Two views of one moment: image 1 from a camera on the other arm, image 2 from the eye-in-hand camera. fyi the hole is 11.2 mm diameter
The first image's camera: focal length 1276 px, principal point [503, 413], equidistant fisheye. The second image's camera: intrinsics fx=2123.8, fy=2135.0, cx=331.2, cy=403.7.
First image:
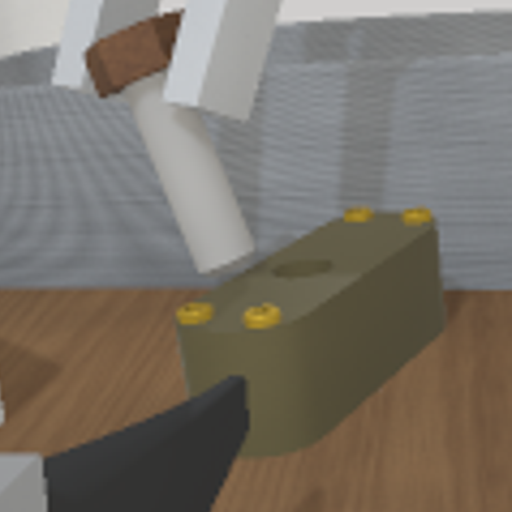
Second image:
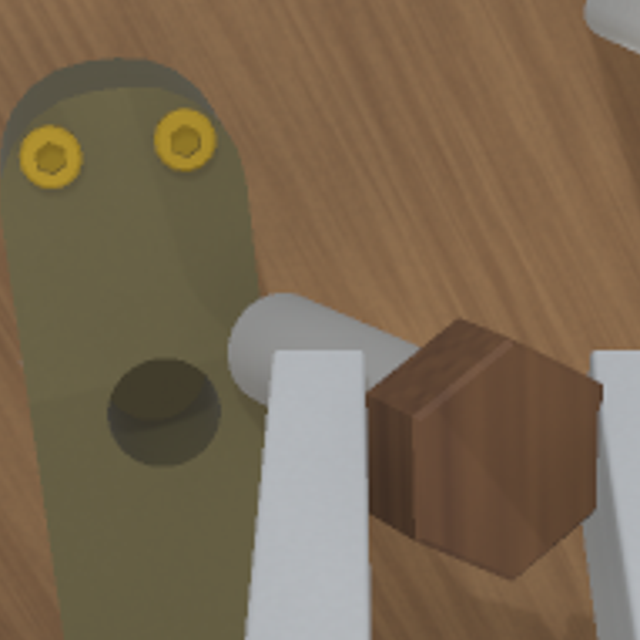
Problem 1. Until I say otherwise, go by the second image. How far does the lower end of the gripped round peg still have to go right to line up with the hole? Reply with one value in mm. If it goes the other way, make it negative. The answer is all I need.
-12.3
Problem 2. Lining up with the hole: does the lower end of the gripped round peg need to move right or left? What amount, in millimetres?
12.3 mm left
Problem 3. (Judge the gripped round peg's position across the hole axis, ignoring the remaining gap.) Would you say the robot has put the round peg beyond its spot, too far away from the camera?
No
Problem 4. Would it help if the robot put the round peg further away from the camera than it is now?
Yes
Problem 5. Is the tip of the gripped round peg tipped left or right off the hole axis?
Left
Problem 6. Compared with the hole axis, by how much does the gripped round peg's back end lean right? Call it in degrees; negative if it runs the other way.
17
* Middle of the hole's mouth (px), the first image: [302, 268]
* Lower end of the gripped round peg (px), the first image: [231, 269]
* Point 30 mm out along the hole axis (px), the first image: [283, 103]
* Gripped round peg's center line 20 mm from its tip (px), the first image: [188, 166]
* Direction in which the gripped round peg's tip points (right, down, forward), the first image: [0.35, 0.90, 0.28]
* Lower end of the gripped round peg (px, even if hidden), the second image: [272, 345]
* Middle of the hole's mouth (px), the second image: [164, 413]
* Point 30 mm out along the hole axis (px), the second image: [189, 513]
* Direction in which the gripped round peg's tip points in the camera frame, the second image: [-0.44, -0.23, 0.87]
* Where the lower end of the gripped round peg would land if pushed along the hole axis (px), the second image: [270, 341]
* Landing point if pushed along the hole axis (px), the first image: [232, 276]
